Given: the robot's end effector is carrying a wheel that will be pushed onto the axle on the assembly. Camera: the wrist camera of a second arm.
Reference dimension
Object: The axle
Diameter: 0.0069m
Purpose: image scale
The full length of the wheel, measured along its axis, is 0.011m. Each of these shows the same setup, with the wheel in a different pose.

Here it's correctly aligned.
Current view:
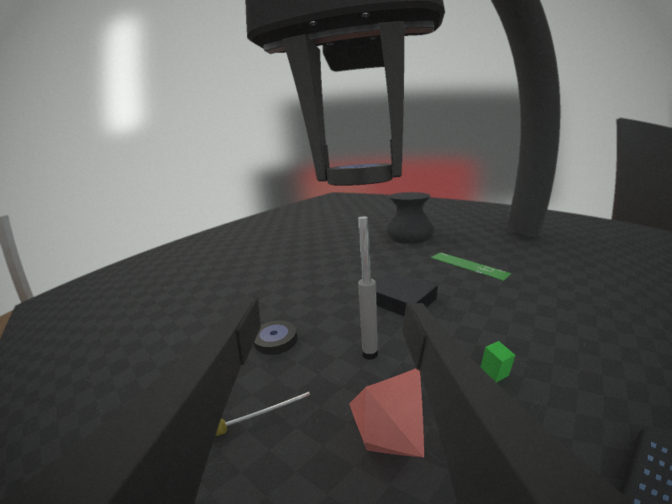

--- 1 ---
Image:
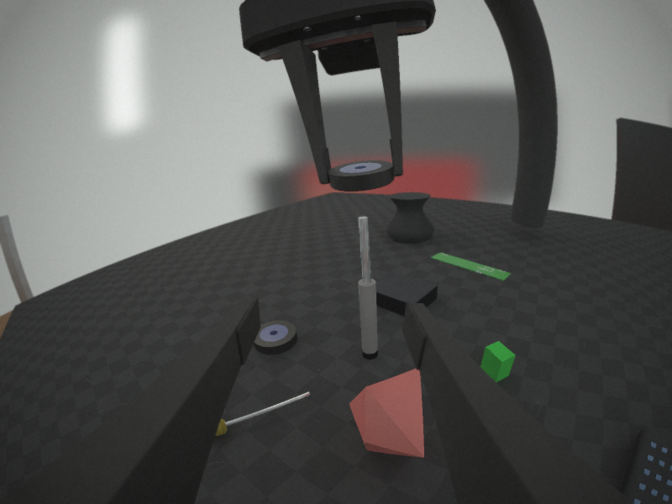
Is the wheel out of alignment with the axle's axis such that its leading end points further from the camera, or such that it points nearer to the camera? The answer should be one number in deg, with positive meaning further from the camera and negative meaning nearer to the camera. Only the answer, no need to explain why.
9

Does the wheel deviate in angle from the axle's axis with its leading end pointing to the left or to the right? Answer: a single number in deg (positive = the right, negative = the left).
3

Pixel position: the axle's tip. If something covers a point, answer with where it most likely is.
(362,217)

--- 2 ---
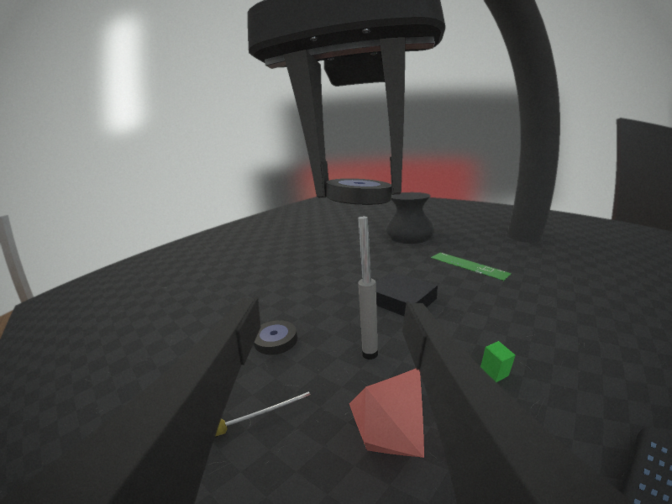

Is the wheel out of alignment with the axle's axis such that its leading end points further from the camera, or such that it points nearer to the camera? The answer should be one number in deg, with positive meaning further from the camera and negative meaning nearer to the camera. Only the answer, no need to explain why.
2

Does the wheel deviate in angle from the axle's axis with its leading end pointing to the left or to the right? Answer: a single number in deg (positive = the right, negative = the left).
-7

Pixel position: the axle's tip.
(362,217)
